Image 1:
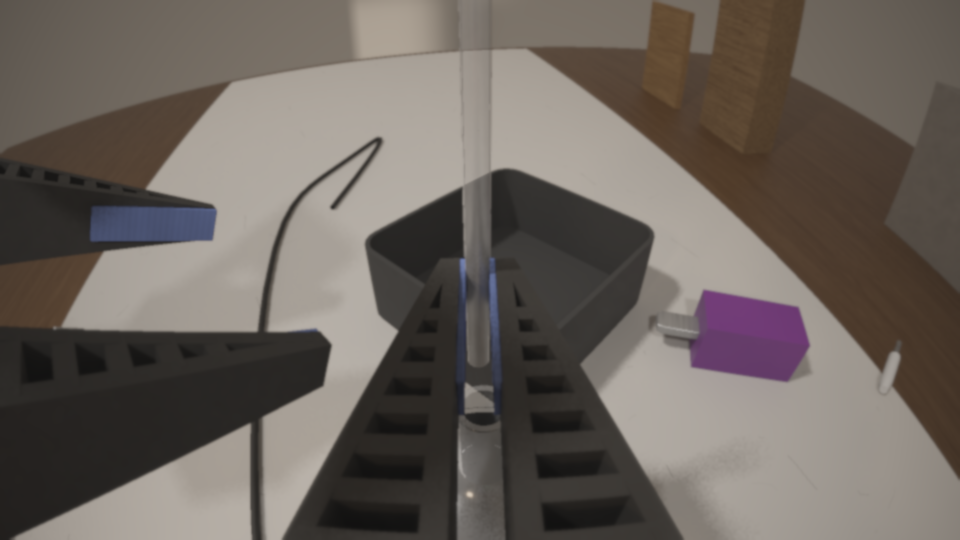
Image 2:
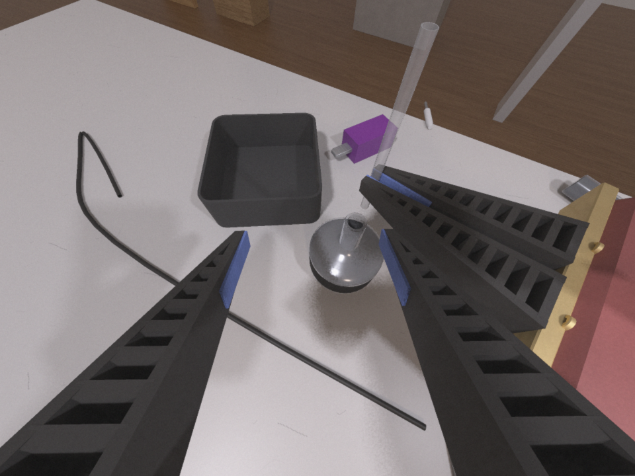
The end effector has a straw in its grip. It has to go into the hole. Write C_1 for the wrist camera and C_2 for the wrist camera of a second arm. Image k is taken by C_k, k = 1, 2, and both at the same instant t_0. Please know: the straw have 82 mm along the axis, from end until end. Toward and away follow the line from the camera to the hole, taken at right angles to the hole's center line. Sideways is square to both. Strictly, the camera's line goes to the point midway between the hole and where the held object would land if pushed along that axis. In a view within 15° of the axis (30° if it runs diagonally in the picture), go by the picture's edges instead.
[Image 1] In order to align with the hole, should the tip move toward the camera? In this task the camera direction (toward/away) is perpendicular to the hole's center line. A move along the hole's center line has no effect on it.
No
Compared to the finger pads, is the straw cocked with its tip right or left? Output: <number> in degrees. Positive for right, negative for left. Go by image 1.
0
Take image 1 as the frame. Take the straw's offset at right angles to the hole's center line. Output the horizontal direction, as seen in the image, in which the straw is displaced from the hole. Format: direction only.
left
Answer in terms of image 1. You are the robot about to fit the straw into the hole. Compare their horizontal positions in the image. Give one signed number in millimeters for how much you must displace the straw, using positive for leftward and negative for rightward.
-1.2 mm
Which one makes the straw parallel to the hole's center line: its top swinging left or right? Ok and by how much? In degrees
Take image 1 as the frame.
0 deg
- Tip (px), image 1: (478,359)
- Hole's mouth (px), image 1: (483,407)
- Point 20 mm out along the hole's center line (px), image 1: (483,357)
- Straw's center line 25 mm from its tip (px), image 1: (477,271)
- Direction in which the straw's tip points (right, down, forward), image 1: [0.00, 0.78, 0.62]
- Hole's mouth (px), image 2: (355,221)
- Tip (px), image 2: (364,205)
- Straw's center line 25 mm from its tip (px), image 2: (375,176)
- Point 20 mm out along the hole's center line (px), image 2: (361,204)
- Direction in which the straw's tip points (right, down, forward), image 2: [-0.02, 0.46, 0.89]
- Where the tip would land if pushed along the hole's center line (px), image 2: (357,224)
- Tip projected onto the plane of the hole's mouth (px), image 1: (479,415)
